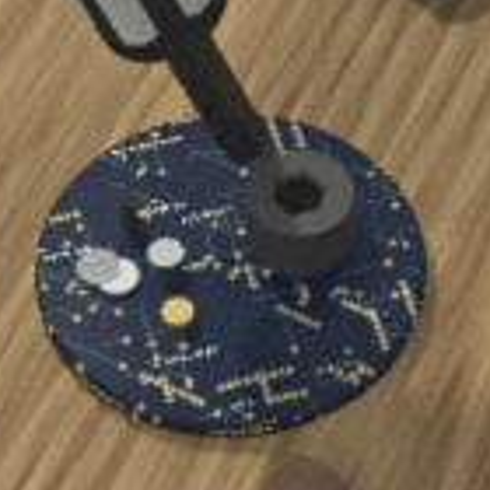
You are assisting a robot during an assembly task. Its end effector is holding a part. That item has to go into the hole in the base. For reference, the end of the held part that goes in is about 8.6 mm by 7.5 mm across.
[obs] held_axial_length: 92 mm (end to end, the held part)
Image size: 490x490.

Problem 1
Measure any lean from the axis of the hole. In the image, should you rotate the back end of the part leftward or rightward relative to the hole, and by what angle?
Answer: Rightward, 17.8°

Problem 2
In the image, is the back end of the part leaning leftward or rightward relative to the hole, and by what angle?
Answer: Leftward, 17.8°

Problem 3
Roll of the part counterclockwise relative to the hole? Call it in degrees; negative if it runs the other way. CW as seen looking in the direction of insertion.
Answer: 0.0

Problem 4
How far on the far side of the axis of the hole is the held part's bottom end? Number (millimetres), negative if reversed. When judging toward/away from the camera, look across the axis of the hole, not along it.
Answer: 8.5

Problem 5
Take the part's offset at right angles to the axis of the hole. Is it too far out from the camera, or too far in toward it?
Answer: Too far out from the camera, 8.5 mm.

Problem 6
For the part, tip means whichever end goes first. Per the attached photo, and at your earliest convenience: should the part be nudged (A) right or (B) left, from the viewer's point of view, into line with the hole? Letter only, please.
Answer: A

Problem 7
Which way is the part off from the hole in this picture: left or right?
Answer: left

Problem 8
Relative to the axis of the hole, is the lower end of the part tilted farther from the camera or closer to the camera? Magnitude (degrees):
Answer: 5.3° farther

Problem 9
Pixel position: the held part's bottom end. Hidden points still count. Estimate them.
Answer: [246, 144]

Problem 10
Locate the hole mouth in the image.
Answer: [299, 192]

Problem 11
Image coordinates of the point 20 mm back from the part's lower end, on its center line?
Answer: [207, 79]

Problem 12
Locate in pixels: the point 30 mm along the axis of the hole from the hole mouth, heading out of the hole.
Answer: [298, 75]

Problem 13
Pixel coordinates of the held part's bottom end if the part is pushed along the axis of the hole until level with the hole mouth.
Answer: [247, 154]
